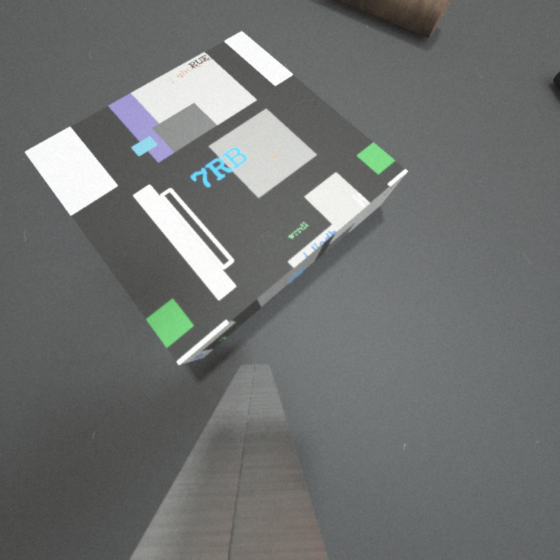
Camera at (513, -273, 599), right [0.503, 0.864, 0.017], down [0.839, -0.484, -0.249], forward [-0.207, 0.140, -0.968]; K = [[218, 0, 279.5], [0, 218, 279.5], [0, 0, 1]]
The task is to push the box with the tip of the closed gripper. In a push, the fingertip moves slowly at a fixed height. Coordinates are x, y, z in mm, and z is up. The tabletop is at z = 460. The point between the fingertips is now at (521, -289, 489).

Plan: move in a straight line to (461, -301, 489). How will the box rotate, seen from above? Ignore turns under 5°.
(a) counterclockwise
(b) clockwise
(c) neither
b

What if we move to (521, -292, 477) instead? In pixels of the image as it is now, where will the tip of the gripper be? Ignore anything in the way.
(251, 367)

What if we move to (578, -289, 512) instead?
(335, 544)

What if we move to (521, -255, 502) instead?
(320, 329)

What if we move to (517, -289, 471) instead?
(255, 356)

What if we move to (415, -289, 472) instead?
(180, 213)

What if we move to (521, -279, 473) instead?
(274, 353)
